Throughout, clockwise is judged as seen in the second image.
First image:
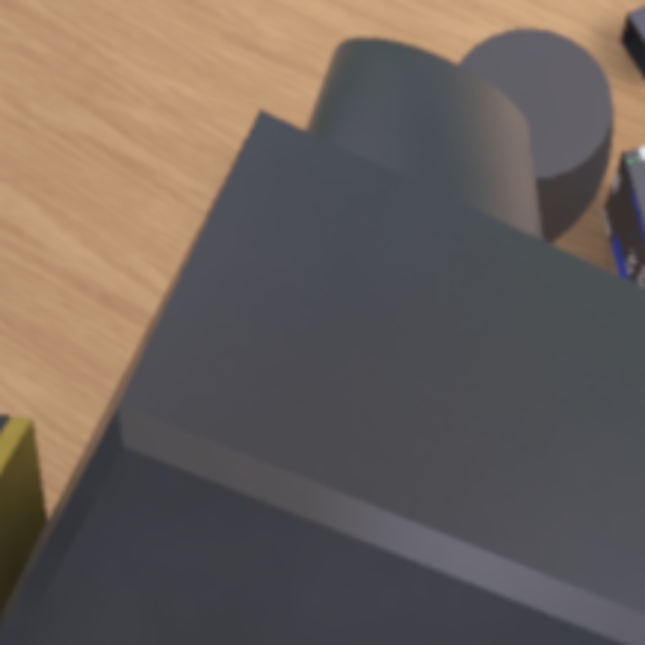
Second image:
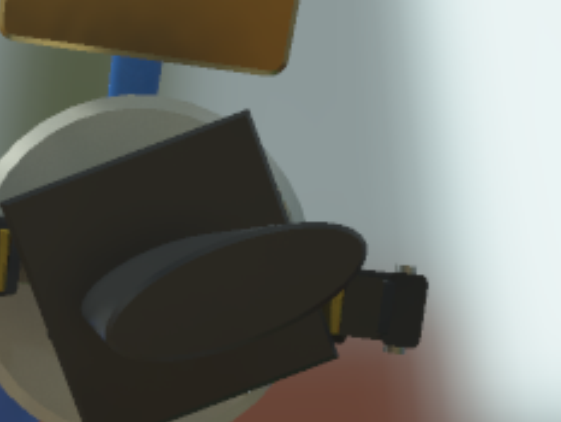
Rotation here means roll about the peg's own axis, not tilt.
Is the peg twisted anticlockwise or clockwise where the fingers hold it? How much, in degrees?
28° anticlockwise
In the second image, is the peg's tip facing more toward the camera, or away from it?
toward
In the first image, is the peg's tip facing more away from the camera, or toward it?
away
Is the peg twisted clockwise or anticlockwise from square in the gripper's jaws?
anticlockwise
